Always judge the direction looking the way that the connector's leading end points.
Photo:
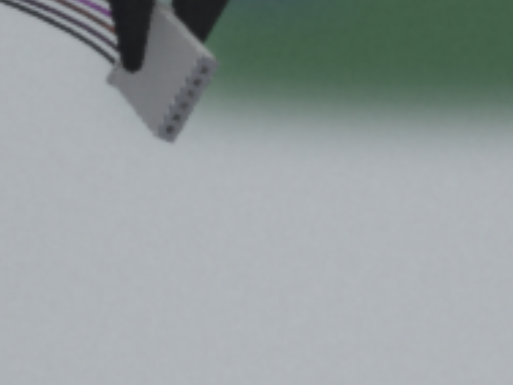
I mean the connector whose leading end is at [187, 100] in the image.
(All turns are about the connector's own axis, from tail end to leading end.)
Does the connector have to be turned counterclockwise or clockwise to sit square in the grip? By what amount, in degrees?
clockwise, 7.2 degrees
